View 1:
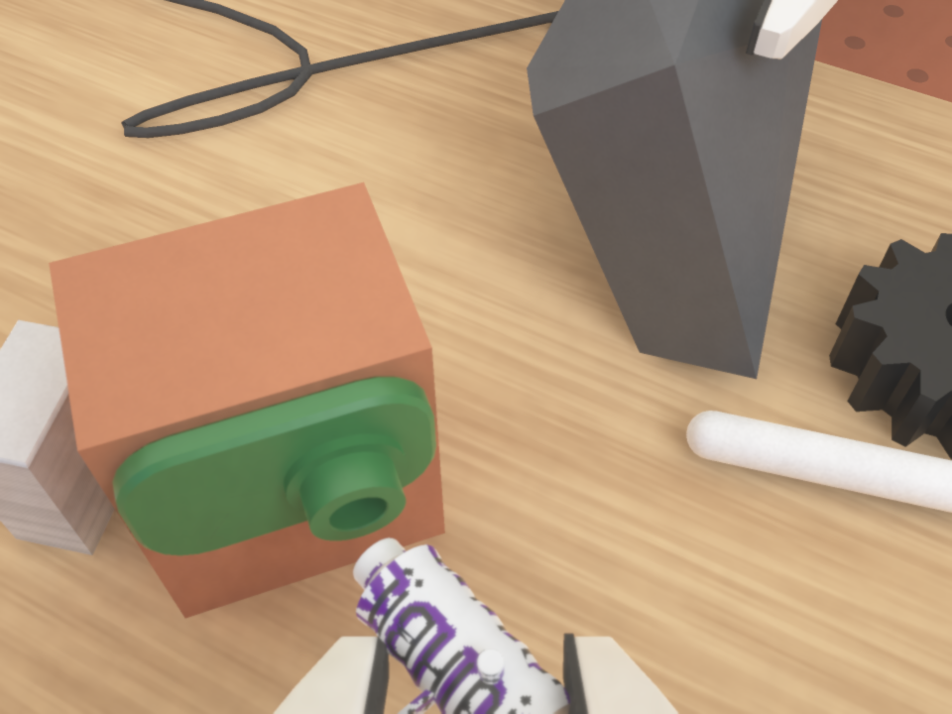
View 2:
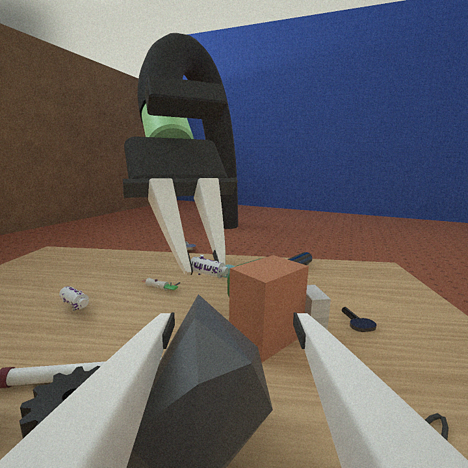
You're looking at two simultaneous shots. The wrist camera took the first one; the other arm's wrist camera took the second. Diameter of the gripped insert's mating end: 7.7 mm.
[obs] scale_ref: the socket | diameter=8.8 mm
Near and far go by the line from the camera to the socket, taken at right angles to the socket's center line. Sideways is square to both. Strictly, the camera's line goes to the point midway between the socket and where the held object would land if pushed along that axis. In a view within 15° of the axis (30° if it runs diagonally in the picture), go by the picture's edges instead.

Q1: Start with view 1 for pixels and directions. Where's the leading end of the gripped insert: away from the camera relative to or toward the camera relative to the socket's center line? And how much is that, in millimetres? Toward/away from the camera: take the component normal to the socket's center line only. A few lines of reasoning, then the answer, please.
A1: View 1: tip at [374, 558], socket at [358, 514]
View 2: tip at [226, 271], socket at [233, 279]
Let g be the gap along the axis, d the offset away from view 1's camera, and s the offset to the right in view 1
s ≈ 0.2 mm
In view 1 it looks 6.4 mm out along the axis: 0.89 g + 0.46 d = 6.4
In view 2 it looks -3.3 mm across the axis (down is positive): 0.88 d + 0.48 s = -3.3
Solving: g = 9.2 mm, d = -3.9 mm
Final answer: 3.9 mm toward

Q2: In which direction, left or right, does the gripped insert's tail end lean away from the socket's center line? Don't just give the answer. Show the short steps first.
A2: Tip at [374, 558]
20 mm back along its center line: [468, 663]
If it were straight, that would be at [418, 693]
The difference has a component of 56.9 px right
At about 7.79 px/mm, that's 56.9 / 7.79 = 7.3 mm
Its tail end leans asin(7.3 / 20) = 21° that way, so its tip points left
Final answer: right

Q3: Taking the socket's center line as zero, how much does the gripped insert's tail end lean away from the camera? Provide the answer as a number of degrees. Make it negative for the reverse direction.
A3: -1
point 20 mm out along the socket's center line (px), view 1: [398, 639]
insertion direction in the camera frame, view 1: [-0.34, -0.77, 0.55]
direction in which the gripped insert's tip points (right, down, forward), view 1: [-0.66, -0.59, 0.47]
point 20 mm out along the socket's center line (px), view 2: [218, 272]
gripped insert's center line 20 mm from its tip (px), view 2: [206, 266]
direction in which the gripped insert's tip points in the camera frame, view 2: [0.90, 0.16, -0.41]
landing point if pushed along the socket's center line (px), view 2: [233, 274]
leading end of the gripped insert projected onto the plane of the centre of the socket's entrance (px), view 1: [356, 502]
